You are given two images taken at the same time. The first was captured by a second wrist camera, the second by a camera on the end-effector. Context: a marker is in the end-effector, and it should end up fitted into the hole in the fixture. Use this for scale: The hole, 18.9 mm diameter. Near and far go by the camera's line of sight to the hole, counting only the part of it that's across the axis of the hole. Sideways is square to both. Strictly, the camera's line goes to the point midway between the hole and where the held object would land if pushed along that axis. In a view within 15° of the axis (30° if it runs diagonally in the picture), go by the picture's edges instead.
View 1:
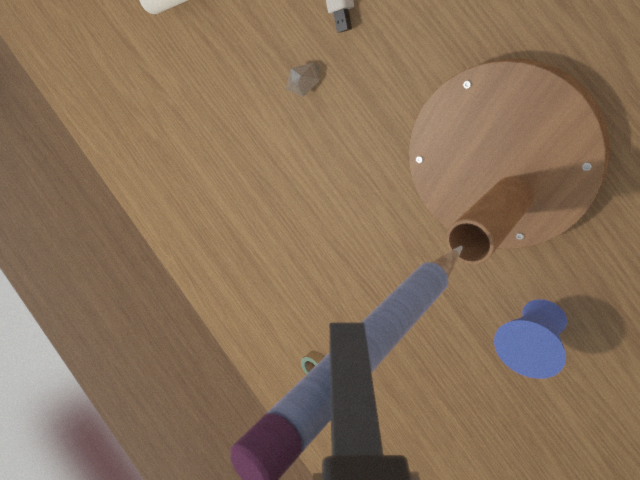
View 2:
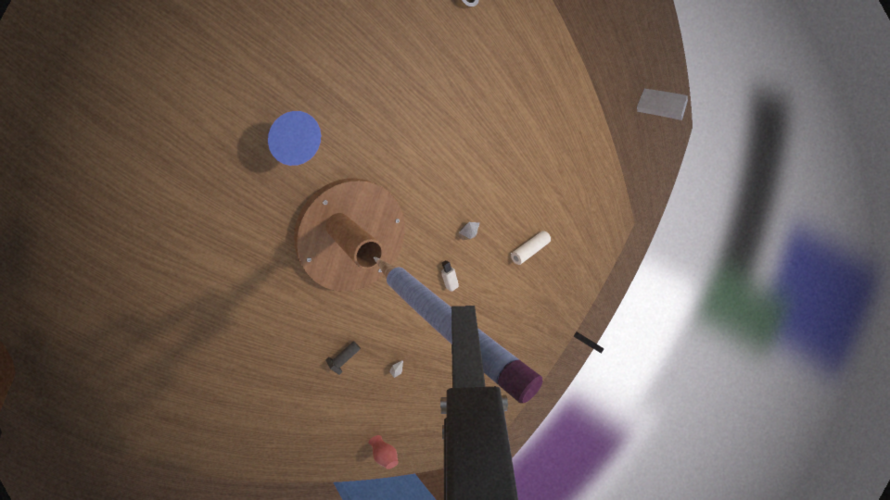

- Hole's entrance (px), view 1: x=468, y=242
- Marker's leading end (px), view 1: x=461, y=247
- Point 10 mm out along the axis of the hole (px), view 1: x=460, y=251
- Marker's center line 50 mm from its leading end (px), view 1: x=410, y=300
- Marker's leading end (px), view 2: x=374, y=257
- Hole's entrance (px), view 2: x=369, y=254
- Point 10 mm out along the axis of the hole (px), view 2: x=375, y=260
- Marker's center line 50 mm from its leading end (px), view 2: x=413, y=292
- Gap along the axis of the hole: 6.2 mm
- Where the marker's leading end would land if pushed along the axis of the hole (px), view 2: x=370, y=254
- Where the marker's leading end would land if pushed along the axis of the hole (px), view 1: x=466, y=241
